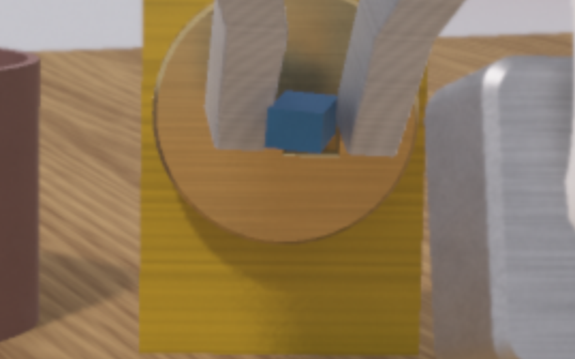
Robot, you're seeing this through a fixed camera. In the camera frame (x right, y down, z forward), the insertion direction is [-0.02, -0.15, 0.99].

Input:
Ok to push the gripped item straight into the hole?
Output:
No. Tilt the gripped item's back end 10° to the right, pivoting on its tip. Turn it 4° anticlockwise, as seen from its back end. Shift the gripped item 1.3 mm to the right and 7.6 mm toward the bottom of the picture. Then push it straight in.
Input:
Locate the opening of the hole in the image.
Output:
(311, 135)
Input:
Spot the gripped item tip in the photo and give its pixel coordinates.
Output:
(310, 112)
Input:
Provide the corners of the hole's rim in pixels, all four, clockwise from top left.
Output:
(284, 115), (339, 115), (338, 155), (283, 154)
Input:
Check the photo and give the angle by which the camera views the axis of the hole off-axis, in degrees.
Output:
10°
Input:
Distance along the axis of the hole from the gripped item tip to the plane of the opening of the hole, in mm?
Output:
Unclear when looking along the axis: about 0 to 33 mm. A look from the side would settle it.
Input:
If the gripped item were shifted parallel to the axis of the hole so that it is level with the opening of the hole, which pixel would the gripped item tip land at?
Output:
(305, 99)
